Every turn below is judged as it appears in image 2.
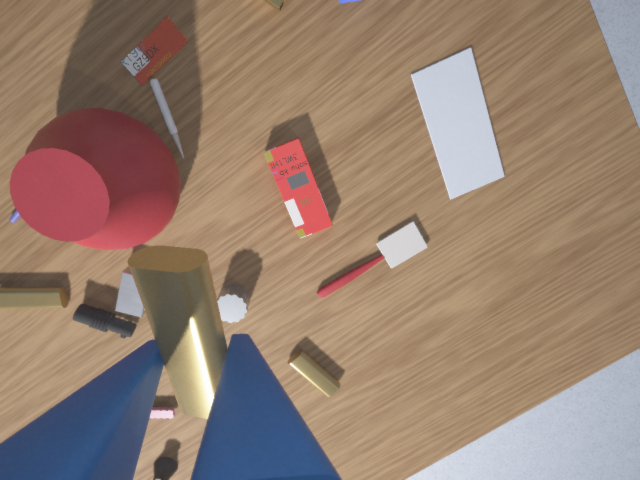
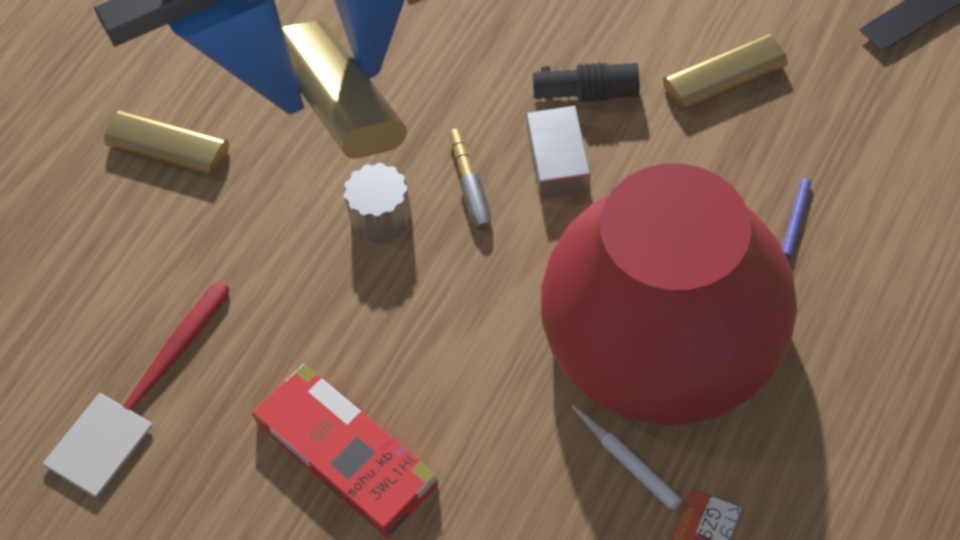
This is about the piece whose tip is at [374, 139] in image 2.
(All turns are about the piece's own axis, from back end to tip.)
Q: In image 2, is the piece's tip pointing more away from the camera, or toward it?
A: Toward

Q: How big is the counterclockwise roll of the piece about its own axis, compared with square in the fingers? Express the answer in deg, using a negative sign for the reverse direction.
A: -16

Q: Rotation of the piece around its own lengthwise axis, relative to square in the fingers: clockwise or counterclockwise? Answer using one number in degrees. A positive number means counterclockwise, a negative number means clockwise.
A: -16
